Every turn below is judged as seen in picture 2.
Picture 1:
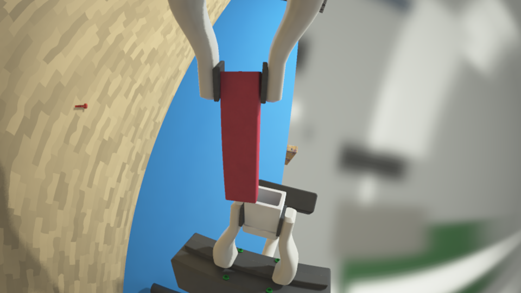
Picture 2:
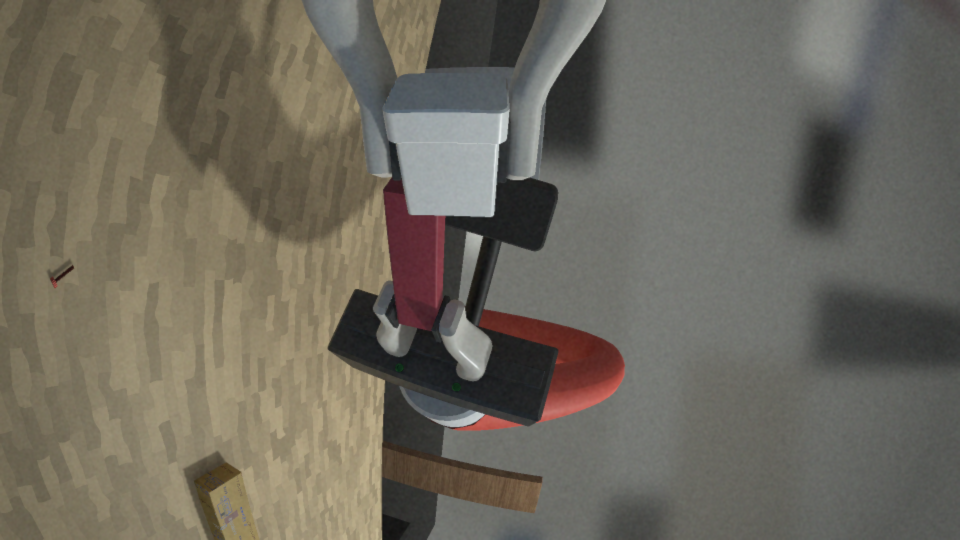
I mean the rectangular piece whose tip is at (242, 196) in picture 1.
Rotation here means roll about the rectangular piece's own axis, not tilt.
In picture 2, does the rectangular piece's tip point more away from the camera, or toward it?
Toward

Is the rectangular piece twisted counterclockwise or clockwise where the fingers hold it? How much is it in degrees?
Counterclockwise, 7°

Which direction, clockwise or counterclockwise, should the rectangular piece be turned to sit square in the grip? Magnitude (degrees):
Clockwise, 7°
